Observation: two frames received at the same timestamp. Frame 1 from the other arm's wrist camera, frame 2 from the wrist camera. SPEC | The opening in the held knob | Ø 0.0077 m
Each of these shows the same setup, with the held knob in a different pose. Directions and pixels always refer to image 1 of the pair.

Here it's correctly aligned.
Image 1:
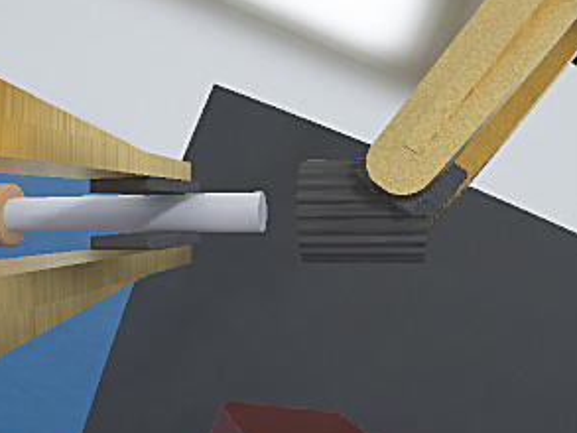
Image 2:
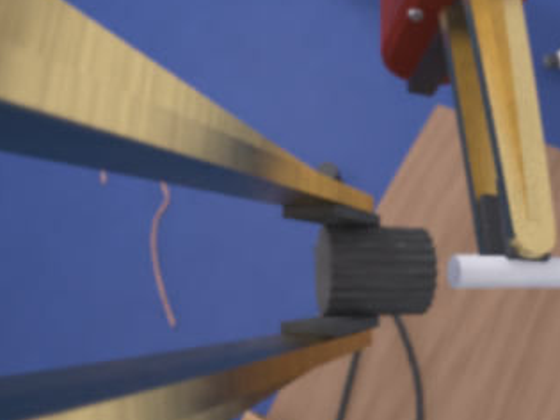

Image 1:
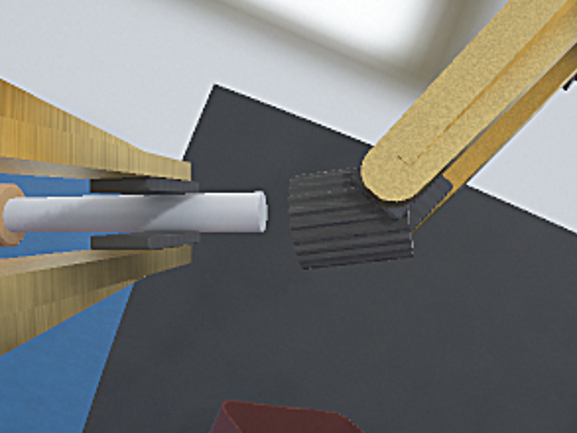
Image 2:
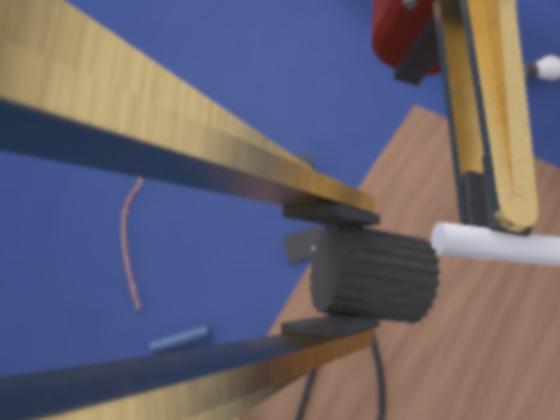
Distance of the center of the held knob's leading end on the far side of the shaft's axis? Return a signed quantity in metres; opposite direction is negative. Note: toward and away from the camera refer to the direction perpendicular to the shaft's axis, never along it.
0.010
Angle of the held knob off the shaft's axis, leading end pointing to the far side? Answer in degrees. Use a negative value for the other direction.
2.2
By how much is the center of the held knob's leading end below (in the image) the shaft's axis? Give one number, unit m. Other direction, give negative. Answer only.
0.002
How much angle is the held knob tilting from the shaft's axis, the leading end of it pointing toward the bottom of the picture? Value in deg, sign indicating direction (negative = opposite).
6.4
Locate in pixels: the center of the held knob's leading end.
[299, 222]

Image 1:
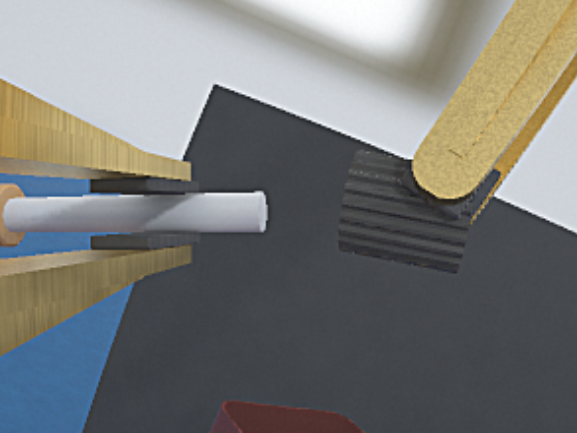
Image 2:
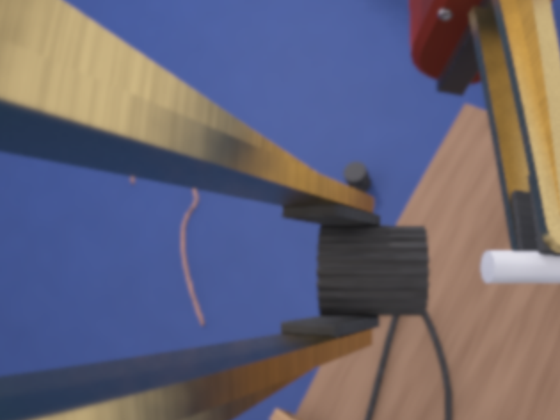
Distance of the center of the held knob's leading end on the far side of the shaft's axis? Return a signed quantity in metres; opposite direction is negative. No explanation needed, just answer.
0.002
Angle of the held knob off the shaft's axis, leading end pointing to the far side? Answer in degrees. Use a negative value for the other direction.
4.0
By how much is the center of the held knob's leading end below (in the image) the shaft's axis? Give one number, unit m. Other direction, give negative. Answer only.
-0.002
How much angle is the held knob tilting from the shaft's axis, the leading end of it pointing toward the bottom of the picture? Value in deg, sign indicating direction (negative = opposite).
-11.2
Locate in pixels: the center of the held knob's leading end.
[349, 200]
